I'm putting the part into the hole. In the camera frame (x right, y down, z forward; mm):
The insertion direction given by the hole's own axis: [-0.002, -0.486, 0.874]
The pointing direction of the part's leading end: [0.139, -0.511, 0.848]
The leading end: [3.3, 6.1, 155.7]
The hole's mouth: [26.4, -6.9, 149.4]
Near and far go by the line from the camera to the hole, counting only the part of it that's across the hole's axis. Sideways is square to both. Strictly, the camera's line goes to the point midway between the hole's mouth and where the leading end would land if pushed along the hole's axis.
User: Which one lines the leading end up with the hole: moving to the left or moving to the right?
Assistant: right
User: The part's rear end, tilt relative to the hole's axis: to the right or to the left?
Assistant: left
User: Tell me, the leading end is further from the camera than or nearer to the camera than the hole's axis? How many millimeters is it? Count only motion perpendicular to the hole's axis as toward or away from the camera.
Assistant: further, 9.5 mm
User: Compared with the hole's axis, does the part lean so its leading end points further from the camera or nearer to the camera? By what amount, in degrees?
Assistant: 0 degrees
